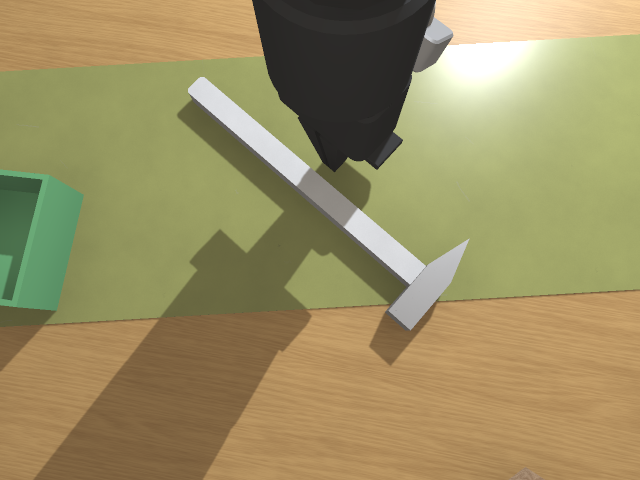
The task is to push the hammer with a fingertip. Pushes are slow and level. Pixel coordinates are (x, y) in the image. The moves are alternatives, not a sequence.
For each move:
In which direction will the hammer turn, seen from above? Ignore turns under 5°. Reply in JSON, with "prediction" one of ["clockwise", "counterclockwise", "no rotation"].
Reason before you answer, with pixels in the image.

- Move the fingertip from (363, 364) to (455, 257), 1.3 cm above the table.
Center of mass: (404, 269)
Looking along the push, its line passes 2.3 cm right of the center of mass.
Pushing on the right turns it counterclockwise.
Answer: {"prediction": "counterclockwise"}

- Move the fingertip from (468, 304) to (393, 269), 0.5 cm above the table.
Center of mass: (404, 269)
Looking along the push, its line passes 0.2 cm left of the center of mass.
That leaves almost no lever to turn it.
Answer: {"prediction": "no rotation"}

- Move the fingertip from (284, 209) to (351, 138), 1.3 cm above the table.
Center of mass: (404, 269)
Looking along the push, its line passes 9.9 cm left of the center of mass.
Pushing on the left turns it clockwise.
Answer: {"prediction": "clockwise"}

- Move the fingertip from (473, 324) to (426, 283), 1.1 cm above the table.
Center of mass: (404, 269)
Looking along the push, its line passes 0.3 cm right of the center of mass.
That leaves almost no lever to turn it.
Answer: {"prediction": "no rotation"}

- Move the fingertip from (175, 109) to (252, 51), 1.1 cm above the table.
Center of mass: (404, 269)
Looking along the push, its line passes 22.0 cm left of the center of mass.
Pushing on the left turns it clockwise.
Answer: {"prediction": "clockwise"}
